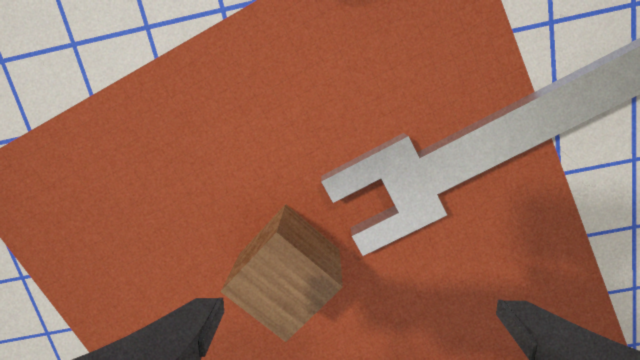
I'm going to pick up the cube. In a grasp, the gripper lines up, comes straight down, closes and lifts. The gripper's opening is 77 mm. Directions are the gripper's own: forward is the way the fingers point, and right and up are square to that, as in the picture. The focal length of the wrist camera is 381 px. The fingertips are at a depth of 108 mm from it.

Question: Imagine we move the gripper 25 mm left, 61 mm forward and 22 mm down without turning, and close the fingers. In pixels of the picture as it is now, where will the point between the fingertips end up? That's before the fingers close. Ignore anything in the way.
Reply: (291, 270)

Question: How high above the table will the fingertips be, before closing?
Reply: 22 mm

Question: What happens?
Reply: It's held firmly, and lifts cleanly.

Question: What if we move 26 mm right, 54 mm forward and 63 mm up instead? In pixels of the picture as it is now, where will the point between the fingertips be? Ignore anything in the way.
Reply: (419, 77)

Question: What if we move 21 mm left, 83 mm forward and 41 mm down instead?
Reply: (302, 283)

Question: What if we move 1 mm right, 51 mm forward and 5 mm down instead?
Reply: (351, 244)

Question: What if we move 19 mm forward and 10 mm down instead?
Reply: (354, 300)

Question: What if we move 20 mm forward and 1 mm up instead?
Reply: (354, 268)
